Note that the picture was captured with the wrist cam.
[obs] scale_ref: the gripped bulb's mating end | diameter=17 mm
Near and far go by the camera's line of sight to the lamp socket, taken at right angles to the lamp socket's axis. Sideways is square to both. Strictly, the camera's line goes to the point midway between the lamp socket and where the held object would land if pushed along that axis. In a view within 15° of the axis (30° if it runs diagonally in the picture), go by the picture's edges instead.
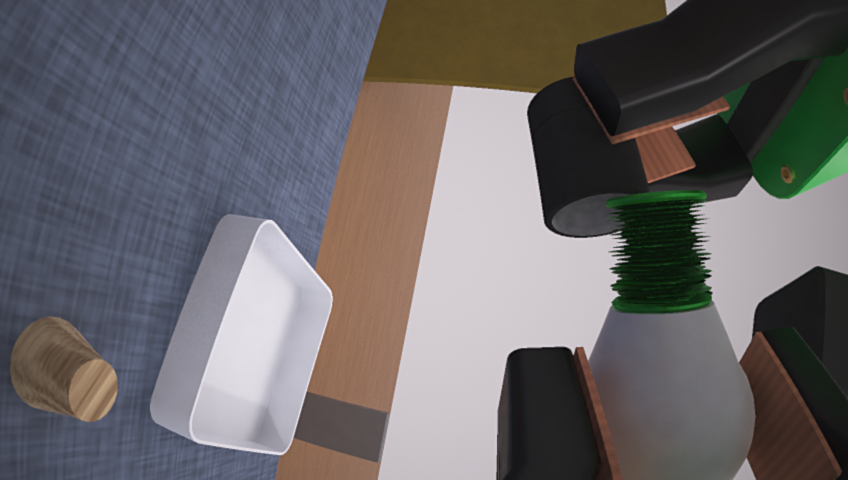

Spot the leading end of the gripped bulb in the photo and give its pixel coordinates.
(655, 195)
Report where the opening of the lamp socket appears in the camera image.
(599, 216)
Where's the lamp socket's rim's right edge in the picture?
(645, 206)
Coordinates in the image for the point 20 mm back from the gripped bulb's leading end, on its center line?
(662, 323)
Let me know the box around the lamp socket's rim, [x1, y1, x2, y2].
[552, 193, 645, 235]
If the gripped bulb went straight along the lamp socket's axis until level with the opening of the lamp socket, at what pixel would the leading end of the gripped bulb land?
(648, 168)
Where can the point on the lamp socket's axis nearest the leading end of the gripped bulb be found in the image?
(603, 240)
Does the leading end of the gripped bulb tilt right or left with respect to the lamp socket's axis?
Right
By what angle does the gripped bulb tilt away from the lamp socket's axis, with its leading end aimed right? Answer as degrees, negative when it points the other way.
8
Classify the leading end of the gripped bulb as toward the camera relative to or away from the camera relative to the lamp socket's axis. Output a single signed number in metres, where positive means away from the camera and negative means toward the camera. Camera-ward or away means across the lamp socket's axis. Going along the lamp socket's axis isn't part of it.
-0.0146
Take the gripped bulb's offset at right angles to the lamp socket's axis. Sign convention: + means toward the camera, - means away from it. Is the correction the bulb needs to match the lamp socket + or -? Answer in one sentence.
The correction is -.
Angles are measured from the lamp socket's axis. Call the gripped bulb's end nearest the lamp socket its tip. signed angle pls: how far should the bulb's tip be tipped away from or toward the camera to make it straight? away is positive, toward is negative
+21°
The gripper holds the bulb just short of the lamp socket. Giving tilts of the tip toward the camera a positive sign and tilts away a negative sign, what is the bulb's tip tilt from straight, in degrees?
+21°
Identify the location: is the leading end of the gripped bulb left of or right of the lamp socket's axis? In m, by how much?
0.0105 m right
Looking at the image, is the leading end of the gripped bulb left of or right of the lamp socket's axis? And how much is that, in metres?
0.0105 m right
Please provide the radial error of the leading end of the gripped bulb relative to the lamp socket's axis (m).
0.0180
